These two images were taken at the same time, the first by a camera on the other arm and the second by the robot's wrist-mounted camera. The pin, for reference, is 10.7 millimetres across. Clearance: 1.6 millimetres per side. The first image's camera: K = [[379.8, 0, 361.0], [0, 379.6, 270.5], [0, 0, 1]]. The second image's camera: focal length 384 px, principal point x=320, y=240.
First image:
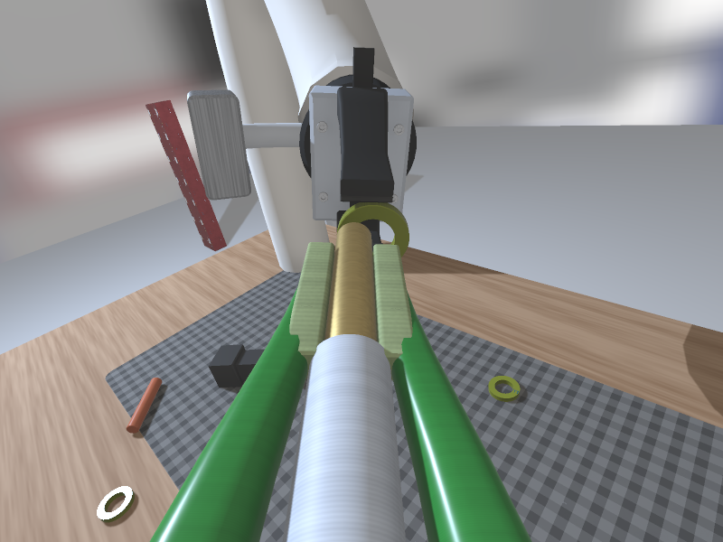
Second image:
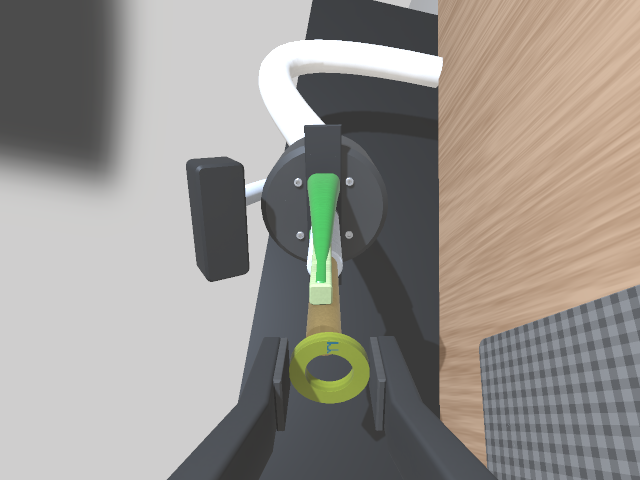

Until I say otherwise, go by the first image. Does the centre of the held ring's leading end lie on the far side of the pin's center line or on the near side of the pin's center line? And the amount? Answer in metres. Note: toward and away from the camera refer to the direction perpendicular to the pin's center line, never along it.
Far side, 0.002 m
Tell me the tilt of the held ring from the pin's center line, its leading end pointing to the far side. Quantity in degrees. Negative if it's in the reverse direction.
0
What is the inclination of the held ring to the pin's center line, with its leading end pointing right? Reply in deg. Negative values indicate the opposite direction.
-2
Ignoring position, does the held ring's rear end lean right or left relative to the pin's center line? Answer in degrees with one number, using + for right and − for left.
2
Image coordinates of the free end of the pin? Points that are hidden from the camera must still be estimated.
x=354, y=238
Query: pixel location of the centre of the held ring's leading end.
x=372, y=239
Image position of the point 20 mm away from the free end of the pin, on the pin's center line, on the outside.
x=354, y=211
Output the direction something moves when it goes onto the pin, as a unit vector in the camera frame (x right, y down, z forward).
[0.00, 0.54, -0.84]
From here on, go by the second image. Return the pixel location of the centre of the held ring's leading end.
x=329, y=363
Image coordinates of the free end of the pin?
x=323, y=340
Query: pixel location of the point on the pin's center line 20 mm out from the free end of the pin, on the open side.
x=322, y=390
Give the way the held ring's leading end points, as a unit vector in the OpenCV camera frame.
[0.02, -0.40, 0.92]
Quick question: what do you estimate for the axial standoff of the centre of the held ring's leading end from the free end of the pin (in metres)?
0.003 m
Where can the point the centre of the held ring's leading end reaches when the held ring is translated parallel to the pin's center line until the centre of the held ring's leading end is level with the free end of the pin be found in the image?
x=329, y=357
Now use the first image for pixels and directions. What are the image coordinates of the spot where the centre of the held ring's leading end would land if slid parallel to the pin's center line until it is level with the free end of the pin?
x=373, y=243
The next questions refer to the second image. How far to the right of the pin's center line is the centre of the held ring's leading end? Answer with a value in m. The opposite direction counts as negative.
0.002
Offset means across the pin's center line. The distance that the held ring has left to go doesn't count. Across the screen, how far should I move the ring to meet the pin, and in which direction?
2 mm to the left
